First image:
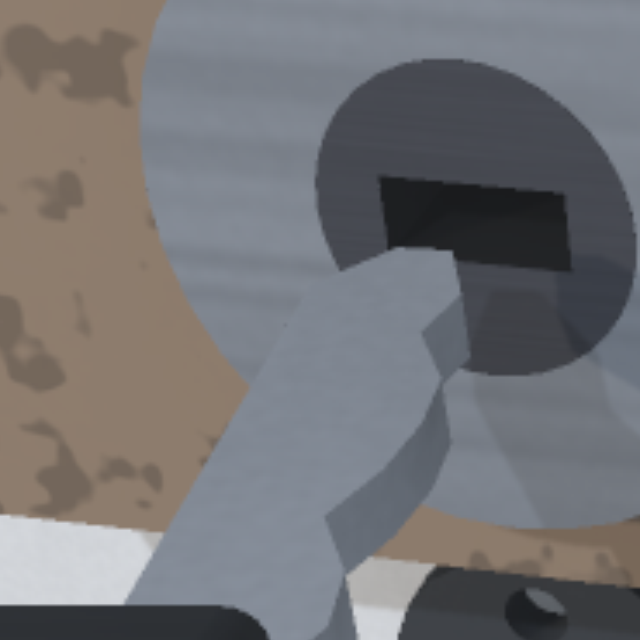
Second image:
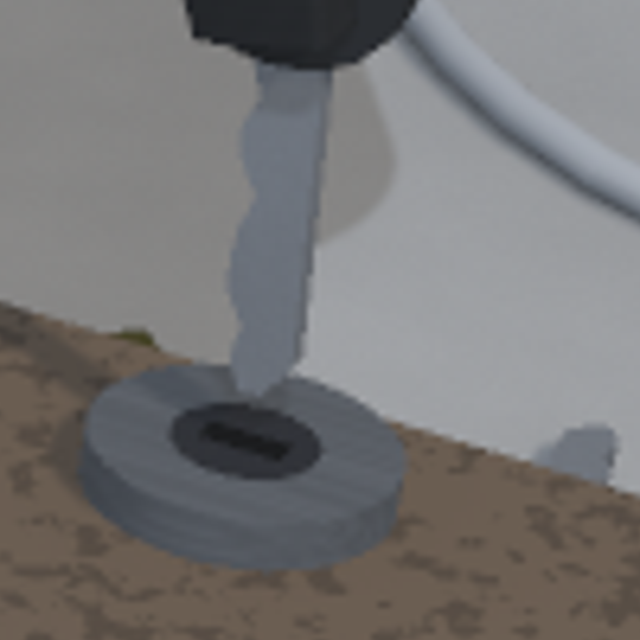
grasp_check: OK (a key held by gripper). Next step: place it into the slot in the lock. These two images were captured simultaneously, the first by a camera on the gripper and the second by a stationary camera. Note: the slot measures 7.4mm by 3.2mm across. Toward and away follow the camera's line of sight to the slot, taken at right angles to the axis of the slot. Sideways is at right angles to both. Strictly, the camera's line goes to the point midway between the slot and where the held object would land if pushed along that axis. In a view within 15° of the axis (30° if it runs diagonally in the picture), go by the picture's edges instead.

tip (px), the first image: (429, 280)
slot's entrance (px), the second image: (245, 441)
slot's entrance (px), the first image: (475, 224)
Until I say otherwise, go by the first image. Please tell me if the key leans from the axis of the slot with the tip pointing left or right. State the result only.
left
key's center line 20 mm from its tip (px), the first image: (264, 600)
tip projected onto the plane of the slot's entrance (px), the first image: (474, 221)
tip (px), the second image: (255, 388)
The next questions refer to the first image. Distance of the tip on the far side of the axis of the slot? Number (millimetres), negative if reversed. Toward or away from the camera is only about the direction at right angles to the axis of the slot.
-0.1
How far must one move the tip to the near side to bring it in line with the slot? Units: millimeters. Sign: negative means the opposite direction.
-0.1
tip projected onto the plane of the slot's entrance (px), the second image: (245, 442)
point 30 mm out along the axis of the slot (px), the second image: (304, 113)
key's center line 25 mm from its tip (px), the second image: (285, 103)
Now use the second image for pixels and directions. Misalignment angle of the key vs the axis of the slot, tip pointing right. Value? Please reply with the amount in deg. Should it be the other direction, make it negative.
3.7
